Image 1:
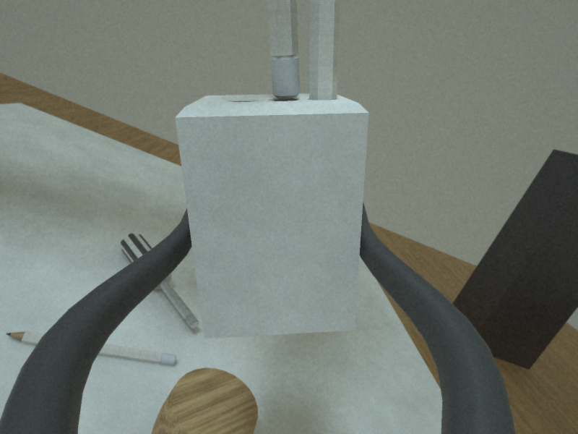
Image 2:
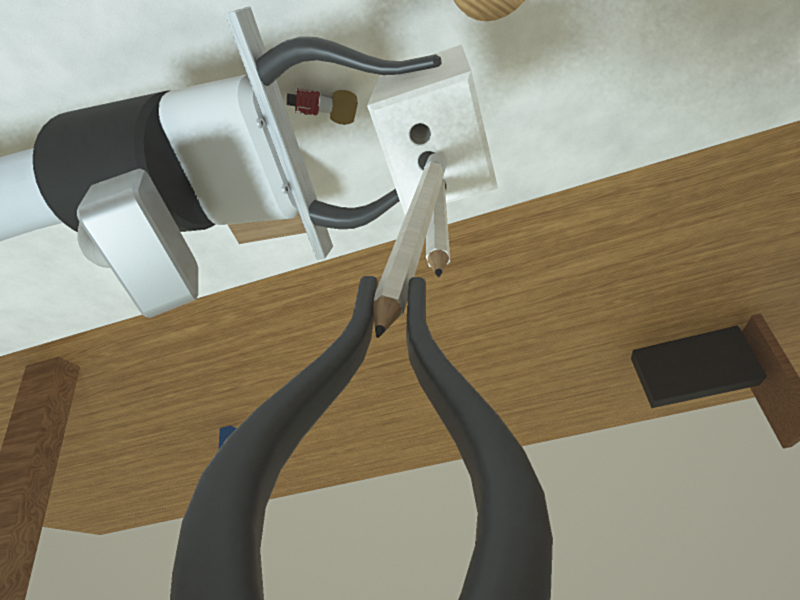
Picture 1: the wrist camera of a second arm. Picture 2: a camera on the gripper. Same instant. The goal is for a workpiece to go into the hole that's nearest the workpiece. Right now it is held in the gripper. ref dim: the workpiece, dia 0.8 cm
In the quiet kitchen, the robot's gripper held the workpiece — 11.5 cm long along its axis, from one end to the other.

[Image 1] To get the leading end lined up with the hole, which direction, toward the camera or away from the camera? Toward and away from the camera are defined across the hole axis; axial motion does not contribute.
Toward
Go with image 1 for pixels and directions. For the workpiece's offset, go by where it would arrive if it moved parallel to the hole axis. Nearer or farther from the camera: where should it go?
nearer
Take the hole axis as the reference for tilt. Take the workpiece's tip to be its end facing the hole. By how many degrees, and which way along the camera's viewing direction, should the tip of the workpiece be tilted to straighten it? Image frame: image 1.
7° toward the camera
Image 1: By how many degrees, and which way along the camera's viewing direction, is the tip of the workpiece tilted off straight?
7° away from the camera
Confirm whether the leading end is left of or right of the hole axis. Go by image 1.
Right
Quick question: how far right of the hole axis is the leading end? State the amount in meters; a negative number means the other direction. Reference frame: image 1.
0.0008
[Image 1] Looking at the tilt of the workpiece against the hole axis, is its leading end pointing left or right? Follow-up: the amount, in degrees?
Right, 2°
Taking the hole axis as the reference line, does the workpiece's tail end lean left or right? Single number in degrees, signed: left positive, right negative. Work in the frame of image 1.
2
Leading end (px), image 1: (286, 96)
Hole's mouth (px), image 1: (283, 99)
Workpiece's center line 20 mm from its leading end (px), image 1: (282, 19)
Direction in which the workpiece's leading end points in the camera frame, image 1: [0.05, 0.87, 0.49]
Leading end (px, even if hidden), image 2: (437, 161)
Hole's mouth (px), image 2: (428, 161)
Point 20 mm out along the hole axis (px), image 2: (428, 179)
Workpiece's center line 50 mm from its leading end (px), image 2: (420, 212)
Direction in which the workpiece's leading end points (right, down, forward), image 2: [0.17, -0.55, 0.82]
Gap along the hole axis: 0.0005 m
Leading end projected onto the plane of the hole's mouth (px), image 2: (437, 161)
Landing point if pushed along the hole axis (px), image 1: (286, 98)
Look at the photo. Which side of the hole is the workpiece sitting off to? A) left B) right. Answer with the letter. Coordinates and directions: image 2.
B
